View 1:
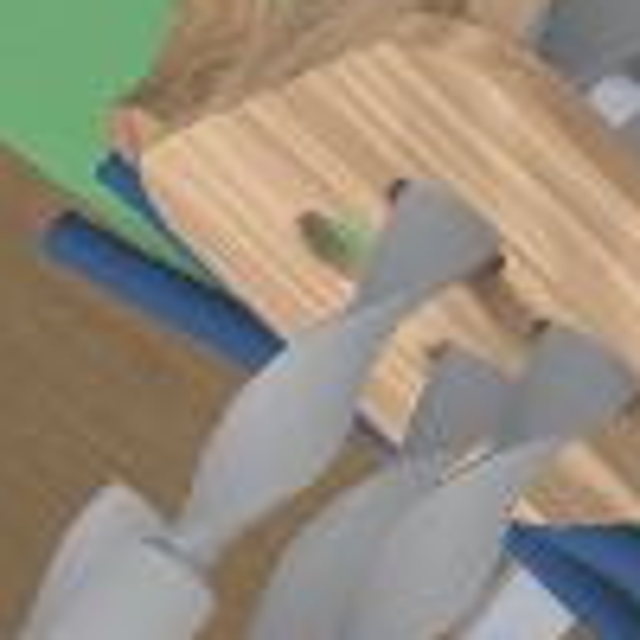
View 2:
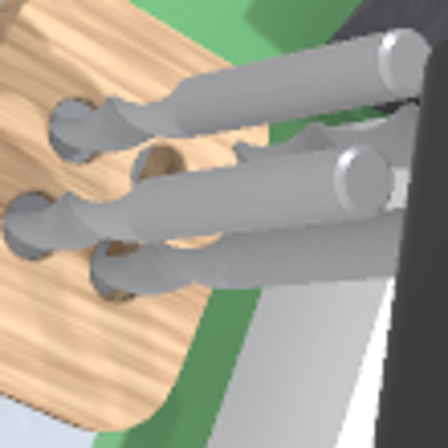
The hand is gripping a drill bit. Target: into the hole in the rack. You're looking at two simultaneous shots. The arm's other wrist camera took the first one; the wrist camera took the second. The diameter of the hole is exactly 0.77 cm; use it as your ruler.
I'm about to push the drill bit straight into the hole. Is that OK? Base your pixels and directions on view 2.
Yes. It's lined up and straight, so slide it straight in.
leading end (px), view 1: (148, 515)
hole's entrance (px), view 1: (346, 257)
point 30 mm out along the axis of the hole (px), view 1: (50, 629)
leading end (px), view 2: (253, 162)
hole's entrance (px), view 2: (160, 175)
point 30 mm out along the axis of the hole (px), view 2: (303, 152)
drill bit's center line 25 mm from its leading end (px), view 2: (386, 139)
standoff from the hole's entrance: 21 mm
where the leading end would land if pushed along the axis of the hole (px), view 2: (158, 177)
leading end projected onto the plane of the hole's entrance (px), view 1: (352, 259)
